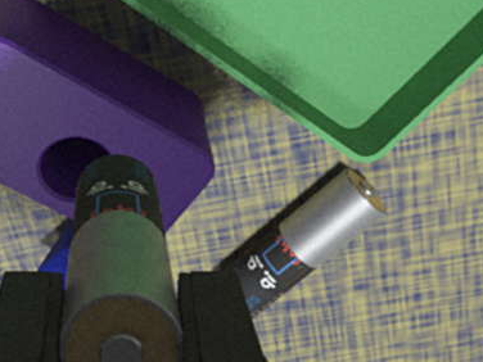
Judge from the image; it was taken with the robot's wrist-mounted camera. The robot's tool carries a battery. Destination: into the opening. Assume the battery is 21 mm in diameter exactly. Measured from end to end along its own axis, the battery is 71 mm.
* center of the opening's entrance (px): (76, 170)
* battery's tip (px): (116, 192)
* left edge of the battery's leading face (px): (76, 190)
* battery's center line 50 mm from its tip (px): (119, 290)
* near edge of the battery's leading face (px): (118, 153)
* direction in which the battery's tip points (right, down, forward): [-0.02, -0.20, 0.98]
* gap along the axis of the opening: 38 mm
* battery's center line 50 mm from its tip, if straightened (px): (117, 344)
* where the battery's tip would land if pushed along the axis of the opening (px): (116, 117)
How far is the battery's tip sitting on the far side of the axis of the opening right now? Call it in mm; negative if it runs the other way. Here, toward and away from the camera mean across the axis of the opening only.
-20
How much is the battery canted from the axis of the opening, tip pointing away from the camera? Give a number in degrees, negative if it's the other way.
15
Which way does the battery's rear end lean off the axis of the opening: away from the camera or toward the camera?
toward
